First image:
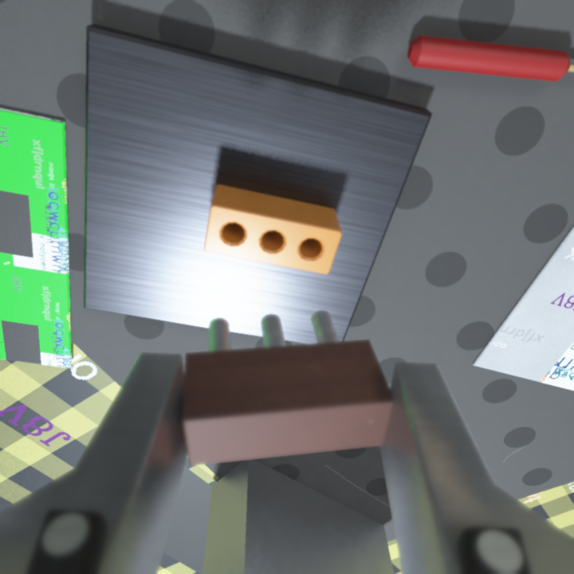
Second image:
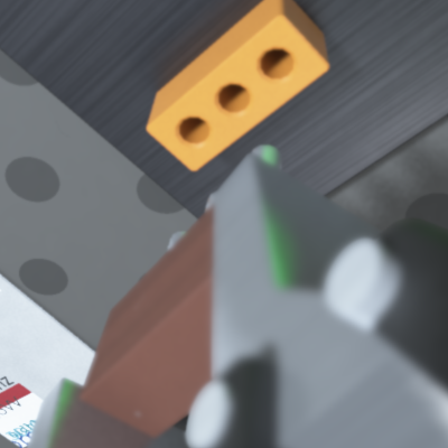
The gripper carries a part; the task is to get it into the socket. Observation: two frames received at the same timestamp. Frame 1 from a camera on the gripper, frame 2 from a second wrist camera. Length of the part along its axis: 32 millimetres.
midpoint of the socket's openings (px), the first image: (272,241)
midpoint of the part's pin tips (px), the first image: (270,321)
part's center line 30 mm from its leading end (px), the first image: (288,425)
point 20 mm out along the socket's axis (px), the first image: (273,277)
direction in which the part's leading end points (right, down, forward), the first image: [-0.14, -0.58, 0.80]
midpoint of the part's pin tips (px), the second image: (222,202)
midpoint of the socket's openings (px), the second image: (234,100)
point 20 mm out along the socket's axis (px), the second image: (229,150)
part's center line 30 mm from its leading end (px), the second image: (188,351)
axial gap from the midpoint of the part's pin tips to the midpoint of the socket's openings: 38.1 mm
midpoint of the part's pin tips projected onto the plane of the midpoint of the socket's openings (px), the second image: (232,94)
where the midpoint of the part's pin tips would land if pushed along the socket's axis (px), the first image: (269,244)
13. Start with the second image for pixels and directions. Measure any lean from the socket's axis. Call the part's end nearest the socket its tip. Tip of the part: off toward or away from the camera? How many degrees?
Toward, 4.0°
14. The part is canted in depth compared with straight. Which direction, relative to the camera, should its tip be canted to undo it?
Away from the camera
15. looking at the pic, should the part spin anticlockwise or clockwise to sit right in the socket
clockwise
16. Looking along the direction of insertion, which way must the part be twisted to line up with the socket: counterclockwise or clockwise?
clockwise
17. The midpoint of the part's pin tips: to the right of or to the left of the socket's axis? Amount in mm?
left, 0.4 mm
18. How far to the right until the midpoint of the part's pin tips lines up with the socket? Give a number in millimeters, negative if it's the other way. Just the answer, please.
+0.4
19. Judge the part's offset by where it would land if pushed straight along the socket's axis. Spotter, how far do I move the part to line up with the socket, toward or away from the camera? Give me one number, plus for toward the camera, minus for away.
-1.3 mm
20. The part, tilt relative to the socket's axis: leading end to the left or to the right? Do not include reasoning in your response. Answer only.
right
